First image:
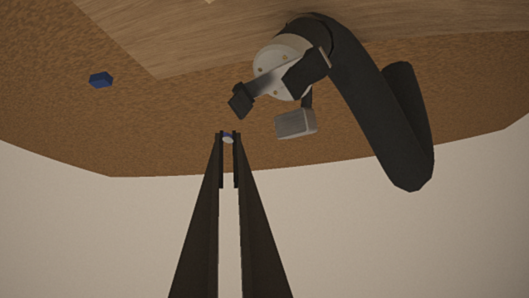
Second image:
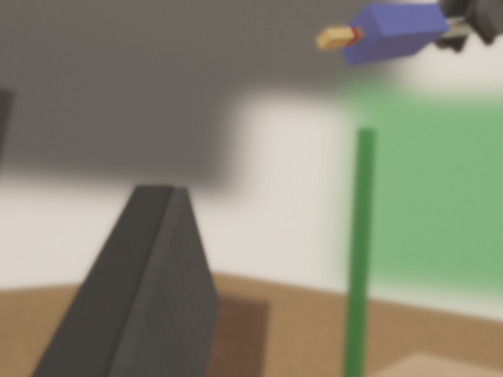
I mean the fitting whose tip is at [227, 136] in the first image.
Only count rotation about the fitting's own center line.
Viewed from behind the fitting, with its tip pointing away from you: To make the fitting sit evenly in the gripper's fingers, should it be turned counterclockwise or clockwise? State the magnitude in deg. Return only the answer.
18 deg counterclockwise
